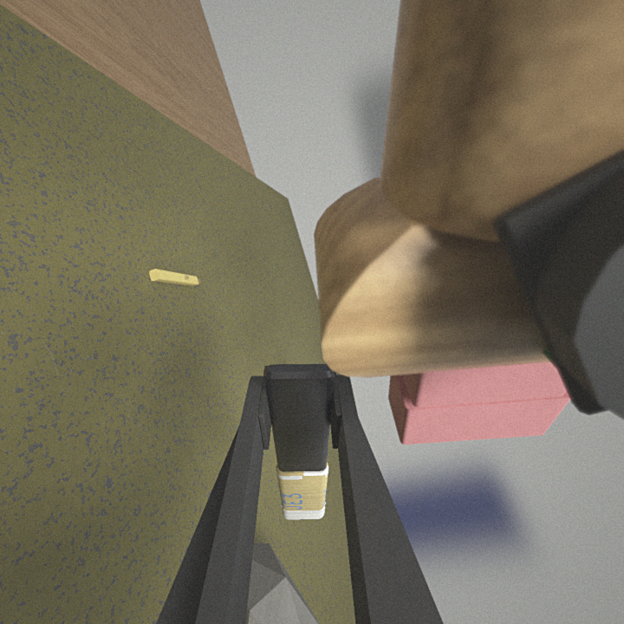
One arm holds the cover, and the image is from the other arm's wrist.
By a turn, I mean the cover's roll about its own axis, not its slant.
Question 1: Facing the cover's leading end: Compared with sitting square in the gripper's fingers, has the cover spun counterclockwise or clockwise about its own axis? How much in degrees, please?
clockwise, 9.9 degrees
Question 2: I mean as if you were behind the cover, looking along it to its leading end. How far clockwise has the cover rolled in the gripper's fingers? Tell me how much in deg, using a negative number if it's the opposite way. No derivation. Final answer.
-9.9
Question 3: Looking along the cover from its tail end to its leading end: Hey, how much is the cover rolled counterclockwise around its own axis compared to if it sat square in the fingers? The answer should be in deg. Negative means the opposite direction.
9.9
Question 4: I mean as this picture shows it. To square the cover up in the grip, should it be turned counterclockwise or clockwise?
clockwise
